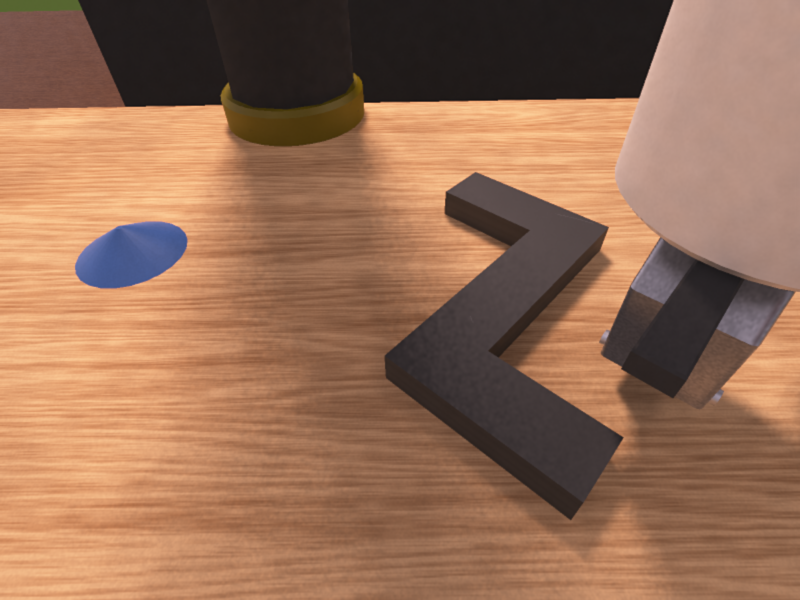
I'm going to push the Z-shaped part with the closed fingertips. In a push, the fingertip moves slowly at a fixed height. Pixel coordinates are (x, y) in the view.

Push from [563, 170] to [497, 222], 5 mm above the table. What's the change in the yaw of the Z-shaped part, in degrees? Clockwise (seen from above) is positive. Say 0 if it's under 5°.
-6
